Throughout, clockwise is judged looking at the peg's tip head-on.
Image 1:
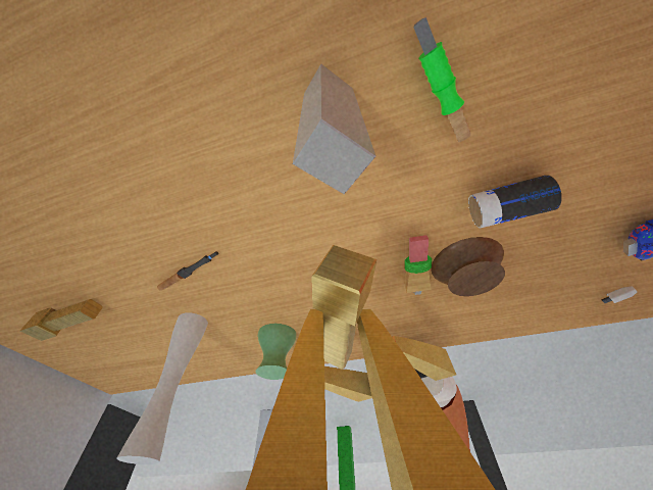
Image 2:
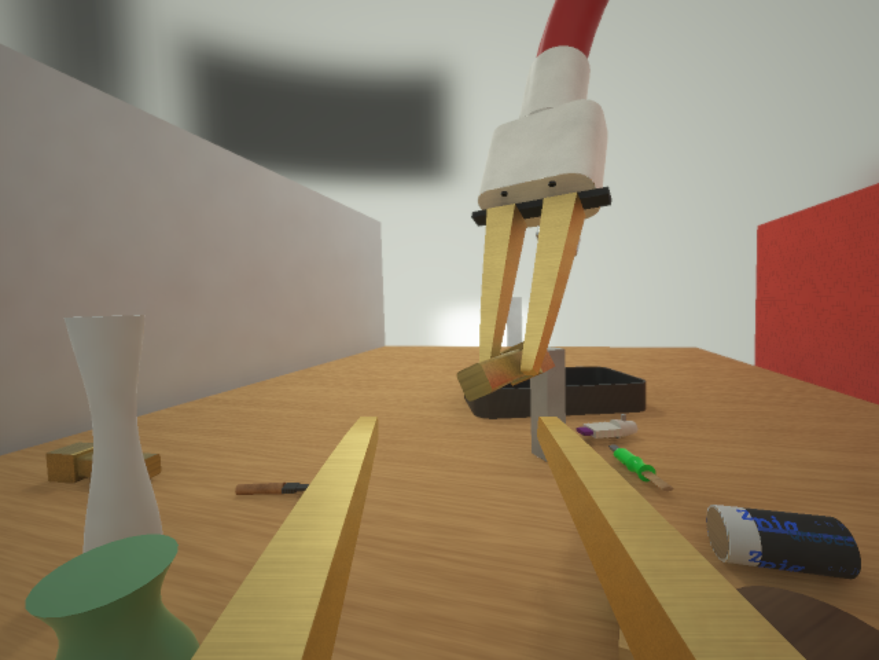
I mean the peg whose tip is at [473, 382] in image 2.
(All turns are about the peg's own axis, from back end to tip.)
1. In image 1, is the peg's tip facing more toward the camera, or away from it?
away
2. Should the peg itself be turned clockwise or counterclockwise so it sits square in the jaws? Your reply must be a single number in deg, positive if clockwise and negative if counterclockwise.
+26.5
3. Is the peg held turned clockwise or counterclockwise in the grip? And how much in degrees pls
counterclockwise, 26.5°
